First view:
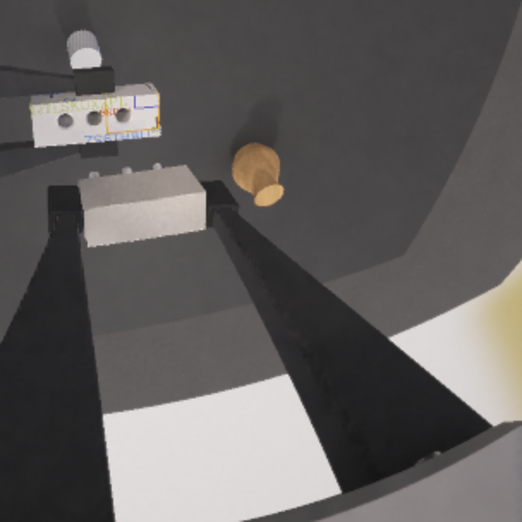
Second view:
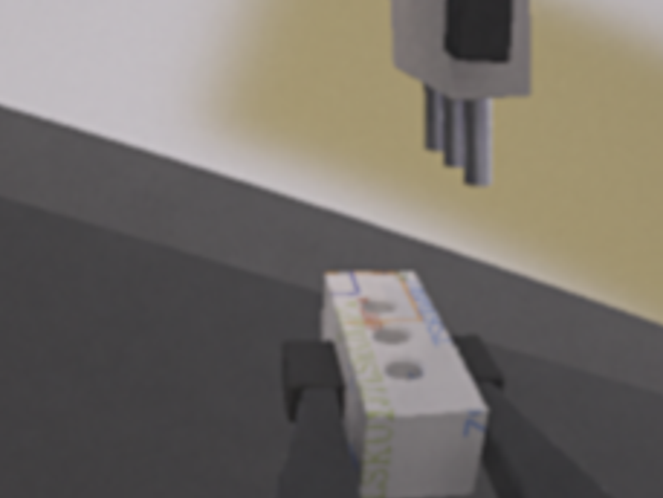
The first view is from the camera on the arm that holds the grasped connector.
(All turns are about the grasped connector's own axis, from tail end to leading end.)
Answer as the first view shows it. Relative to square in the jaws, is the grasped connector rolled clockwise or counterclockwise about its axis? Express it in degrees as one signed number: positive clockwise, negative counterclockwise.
-7
